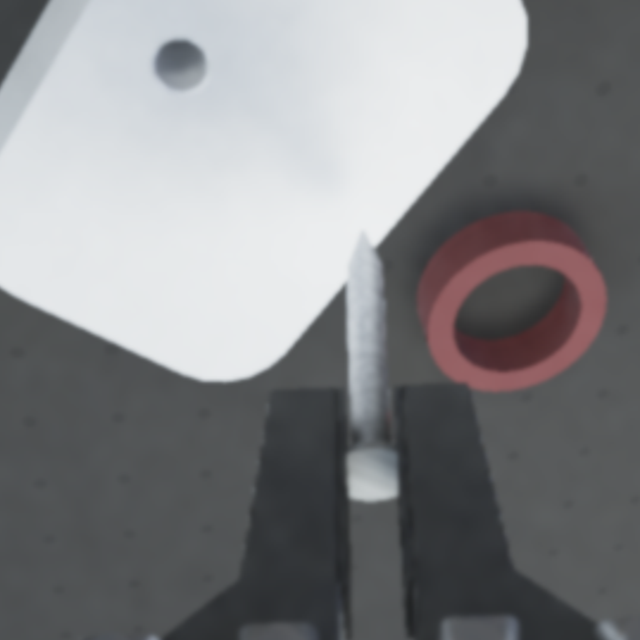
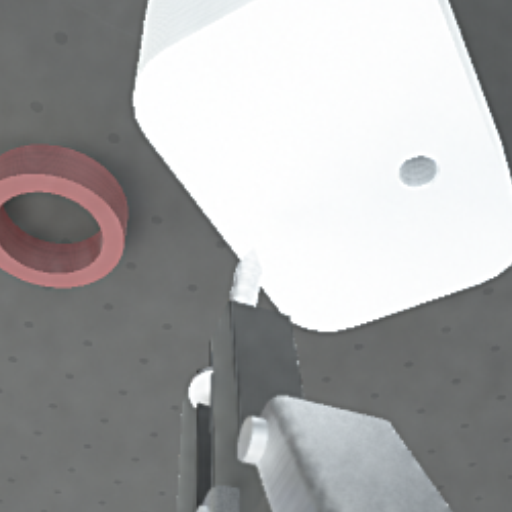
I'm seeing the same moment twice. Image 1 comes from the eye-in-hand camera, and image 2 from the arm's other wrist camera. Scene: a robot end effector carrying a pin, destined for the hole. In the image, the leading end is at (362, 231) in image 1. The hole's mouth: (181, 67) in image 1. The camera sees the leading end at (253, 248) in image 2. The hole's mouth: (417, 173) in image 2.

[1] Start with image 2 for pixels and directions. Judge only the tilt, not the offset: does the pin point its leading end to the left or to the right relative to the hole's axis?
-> right
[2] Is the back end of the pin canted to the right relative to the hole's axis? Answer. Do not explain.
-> no
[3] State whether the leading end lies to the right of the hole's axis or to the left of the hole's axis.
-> left
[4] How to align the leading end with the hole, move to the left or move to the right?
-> right
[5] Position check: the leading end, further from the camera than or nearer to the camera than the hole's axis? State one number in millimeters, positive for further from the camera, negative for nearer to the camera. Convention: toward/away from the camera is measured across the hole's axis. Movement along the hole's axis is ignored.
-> 7.4
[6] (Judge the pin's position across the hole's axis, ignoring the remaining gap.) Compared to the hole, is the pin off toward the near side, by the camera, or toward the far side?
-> Toward the far side, 7.4 mm.
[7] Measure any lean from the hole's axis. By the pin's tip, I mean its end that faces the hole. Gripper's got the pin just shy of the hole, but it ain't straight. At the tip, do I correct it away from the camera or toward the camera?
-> Toward
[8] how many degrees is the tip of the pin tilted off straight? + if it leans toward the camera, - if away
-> -12°
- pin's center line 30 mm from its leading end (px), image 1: (370, 408)
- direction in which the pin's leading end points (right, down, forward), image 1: [-0.03, -0.82, 0.57]
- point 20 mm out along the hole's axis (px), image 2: (432, 256)
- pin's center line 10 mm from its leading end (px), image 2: (247, 280)
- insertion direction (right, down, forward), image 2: [0.02, -0.81, 0.58]
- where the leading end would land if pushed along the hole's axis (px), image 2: (253, 224)
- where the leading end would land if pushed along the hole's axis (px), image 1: (355, 206)
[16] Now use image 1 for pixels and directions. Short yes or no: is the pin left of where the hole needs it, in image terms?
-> No
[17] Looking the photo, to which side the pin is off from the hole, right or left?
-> Right
